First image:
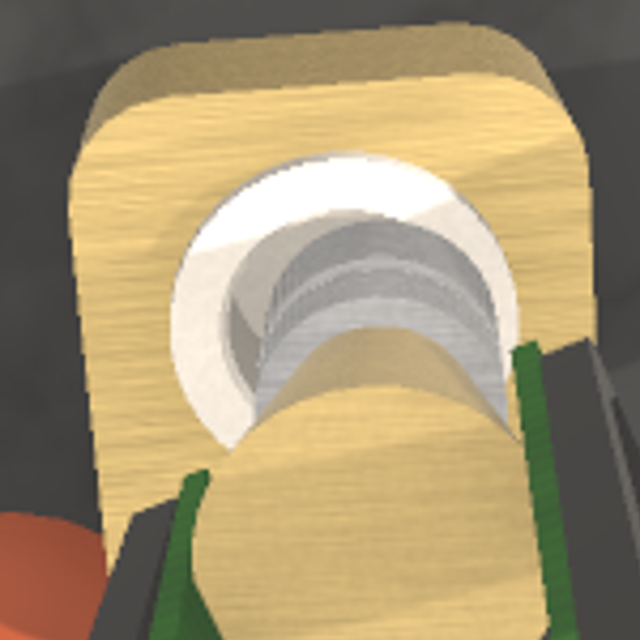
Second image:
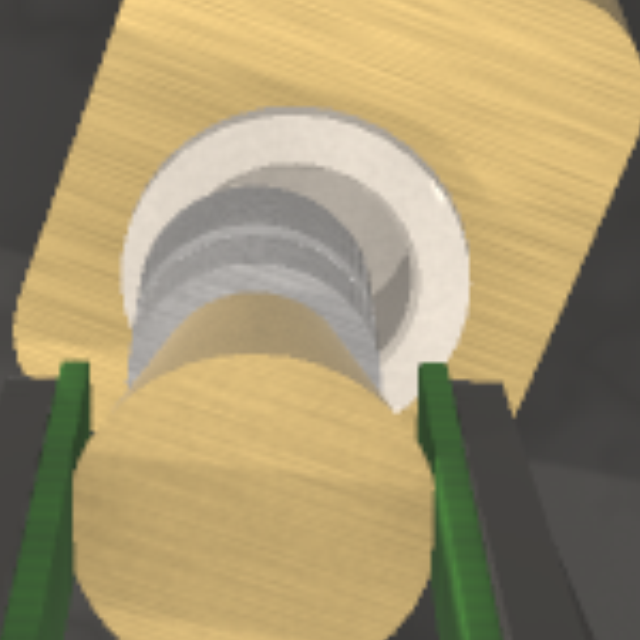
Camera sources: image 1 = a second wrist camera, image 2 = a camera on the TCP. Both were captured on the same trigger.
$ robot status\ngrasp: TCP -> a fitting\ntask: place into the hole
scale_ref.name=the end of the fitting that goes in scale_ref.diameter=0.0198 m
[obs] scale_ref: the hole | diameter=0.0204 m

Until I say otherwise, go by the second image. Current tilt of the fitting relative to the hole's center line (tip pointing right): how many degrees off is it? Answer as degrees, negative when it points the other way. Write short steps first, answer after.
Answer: Tip at (255, 290)
30 mm back along its center line: (253, 442)
If it were straight, that would be at (227, 441)
The difference has a component of 25.7 px right
At about 13.71 px/mm, that's 25.7 / 13.71 = 1.9 mm
Its rear end leans asin(1.9 / 30) = 4° that way, so its tip points left
Final answer: -4
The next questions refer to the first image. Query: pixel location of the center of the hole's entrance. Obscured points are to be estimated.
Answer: (344, 328)
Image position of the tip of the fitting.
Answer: (381, 325)
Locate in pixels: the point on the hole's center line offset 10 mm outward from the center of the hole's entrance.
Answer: (349, 369)
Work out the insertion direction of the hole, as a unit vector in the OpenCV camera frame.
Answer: [-0.06, -0.27, 0.96]
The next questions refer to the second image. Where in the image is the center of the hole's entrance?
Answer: (294, 282)
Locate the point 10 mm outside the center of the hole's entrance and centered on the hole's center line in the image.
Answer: (288, 326)
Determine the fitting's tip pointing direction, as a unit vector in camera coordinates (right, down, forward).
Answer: [0.00, -0.30, 0.95]
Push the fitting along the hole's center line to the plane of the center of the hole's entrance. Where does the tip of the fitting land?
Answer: (257, 279)
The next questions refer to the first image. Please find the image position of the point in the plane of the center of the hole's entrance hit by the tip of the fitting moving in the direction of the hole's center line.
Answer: (380, 314)
